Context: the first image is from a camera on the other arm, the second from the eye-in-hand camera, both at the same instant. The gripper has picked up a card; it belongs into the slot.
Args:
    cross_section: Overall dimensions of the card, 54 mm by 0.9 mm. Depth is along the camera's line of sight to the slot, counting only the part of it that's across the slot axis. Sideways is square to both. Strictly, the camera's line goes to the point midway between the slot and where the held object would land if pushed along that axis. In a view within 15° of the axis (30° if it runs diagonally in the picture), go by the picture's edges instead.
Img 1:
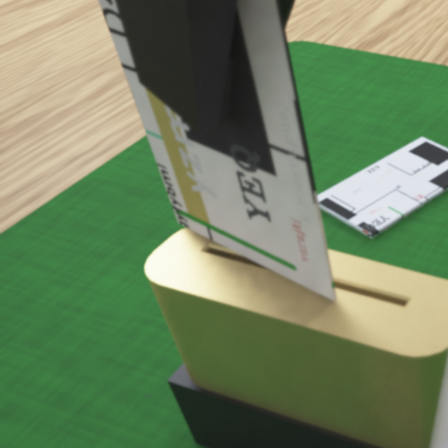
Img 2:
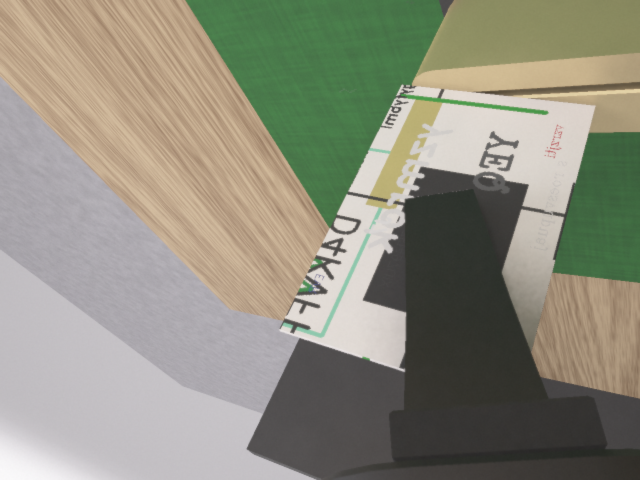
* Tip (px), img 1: (253, 259)
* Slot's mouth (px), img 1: (302, 273)
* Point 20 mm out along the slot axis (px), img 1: (286, 205)
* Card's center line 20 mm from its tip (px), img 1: (233, 191)
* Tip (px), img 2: (492, 95)
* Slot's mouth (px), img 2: (543, 92)
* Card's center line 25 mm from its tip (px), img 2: (467, 159)
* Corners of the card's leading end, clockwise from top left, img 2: (406, 84), (589, 104), (589, 107), (406, 87)
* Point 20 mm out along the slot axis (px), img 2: (526, 145)
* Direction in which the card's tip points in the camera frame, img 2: [0.40, -0.79, 0.46]
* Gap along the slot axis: 0.2 mm
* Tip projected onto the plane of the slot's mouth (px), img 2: (492, 94)
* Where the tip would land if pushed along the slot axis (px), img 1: (253, 260)
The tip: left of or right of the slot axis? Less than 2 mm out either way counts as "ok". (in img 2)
Left
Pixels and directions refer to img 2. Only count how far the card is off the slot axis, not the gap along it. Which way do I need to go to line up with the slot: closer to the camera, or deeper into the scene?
Closer to the camera.
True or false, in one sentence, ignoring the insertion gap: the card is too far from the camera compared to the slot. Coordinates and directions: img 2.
True, it is too far from the camera.
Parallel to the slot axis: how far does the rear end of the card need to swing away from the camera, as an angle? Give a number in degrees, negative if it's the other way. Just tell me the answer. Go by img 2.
0.0
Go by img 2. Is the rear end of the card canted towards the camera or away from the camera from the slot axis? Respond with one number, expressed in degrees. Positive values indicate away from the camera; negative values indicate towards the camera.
0.0
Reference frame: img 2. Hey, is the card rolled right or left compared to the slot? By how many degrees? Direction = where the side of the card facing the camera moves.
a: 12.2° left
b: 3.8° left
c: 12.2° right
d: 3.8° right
c
